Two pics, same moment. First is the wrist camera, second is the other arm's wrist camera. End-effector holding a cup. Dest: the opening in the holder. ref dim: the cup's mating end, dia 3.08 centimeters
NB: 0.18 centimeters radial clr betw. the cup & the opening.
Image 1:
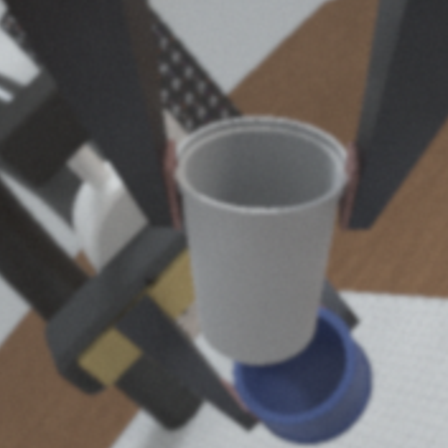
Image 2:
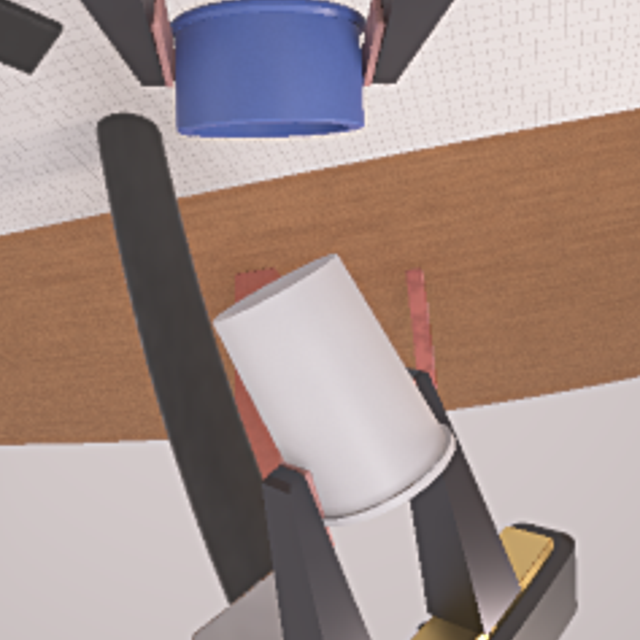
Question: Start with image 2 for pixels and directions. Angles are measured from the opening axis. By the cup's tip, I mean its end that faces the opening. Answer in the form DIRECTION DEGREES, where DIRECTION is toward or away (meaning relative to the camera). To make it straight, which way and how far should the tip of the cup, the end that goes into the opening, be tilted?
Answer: toward 2
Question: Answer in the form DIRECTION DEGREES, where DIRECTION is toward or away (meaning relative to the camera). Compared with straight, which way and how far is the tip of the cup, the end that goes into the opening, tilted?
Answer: away 2
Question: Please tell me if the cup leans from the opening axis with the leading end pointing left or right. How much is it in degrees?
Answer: 27° left
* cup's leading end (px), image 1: (257, 319)
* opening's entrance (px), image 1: (292, 362)
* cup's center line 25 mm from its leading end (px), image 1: (259, 248)
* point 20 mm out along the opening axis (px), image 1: (273, 338)
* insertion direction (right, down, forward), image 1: [0.31, 0.37, 0.87]
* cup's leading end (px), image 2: (274, 287)
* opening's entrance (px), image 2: (270, 130)
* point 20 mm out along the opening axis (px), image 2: (273, 223)
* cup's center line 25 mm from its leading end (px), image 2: (328, 385)
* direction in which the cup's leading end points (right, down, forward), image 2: [-0.48, -0.88, 0.01]
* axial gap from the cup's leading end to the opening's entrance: 3.40 cm
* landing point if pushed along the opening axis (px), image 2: (269, 130)
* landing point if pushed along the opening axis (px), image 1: (291, 362)
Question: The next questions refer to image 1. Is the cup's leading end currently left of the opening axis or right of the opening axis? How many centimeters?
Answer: 0.02 cm left
